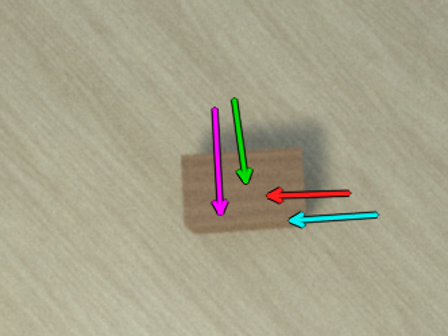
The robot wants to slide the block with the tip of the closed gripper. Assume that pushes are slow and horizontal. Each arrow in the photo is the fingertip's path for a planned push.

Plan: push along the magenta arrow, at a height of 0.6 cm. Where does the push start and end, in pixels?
From [214, 109] to [220, 212]

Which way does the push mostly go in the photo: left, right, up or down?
down

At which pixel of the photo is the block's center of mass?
[245, 192]

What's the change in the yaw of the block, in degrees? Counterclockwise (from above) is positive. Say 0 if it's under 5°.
51
